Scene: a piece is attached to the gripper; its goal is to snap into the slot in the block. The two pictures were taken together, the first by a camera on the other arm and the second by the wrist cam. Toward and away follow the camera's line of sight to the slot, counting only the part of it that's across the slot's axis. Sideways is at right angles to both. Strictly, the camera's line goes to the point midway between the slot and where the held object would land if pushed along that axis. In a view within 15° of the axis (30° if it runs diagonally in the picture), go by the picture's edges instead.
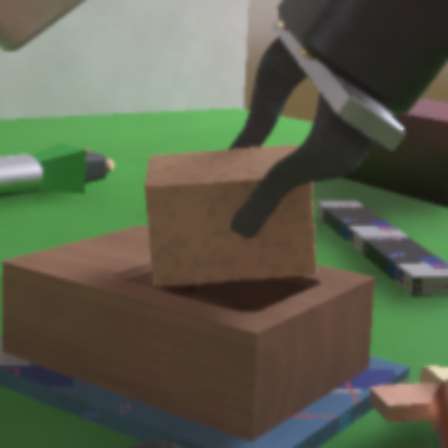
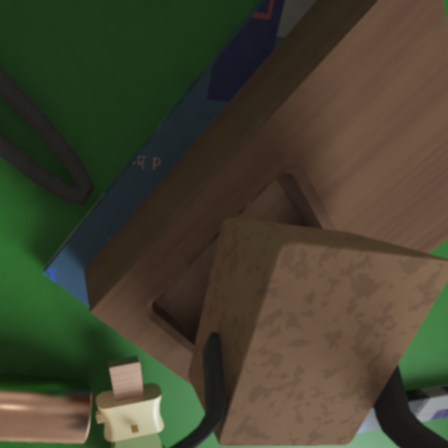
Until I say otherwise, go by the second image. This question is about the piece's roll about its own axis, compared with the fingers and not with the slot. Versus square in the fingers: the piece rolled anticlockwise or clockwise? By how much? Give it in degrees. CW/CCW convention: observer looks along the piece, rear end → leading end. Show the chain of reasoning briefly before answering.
Across its leading end, its midline runs from [240, 381] to [291, 224]
Square in the fingers, that would run from [246, 381] to [284, 224]
So it's rolled about 5° clockwise
=> 5° clockwise
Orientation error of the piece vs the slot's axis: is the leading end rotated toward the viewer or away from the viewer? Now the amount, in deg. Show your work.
If it were straight, the piece would be seen about 42° from end-on
It's seen about 35° from end-on
Its rear end leans 42 - 35 = 7° toward the viewer, so its leading end points away from the viewer
=> 7° away
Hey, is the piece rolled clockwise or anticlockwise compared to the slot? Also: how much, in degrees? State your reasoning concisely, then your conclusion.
Across its leading end, its midline runs from [240, 381] to [291, 224]
Matched to the slot, that would run from [202, 367] to [333, 249]
So it's rolled about 37° anticlockwise
=> 37° anticlockwise
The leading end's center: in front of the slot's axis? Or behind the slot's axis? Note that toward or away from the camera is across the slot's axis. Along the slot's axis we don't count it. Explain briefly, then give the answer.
The second image: leading end at [262, 312], slot at [251, 289]
The first image: leading end at [232, 258], slot at [217, 278]
Let g be the gap along the axis, d the offset away from the second image's camera, and s the offset to the right in the second image
s ≈ -2.3 mm
In the second image it looks 7.2 mm out along the axis: 0.62 g + 0.79 d + 0.01 s = 7.2
In the first image it looks 6.2 mm out along the axis: 0.96 g + 0.24 d + 0.15 s = 6.2
Solving: g = 5.6 mm, d = 4.7 mm
=> Behind
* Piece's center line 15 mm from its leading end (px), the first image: [229, 211]
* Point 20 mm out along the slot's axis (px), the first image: [219, 213]
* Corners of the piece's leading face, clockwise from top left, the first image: [157, 244], [303, 233], [317, 275], [152, 287]
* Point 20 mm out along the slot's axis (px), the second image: [287, 324]
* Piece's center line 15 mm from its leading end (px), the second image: [288, 335]
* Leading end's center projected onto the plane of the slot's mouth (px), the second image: [254, 303]
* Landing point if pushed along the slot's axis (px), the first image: [231, 276]
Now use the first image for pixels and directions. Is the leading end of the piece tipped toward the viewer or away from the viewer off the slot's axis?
Away
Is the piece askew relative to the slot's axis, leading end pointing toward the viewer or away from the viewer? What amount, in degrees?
5° away
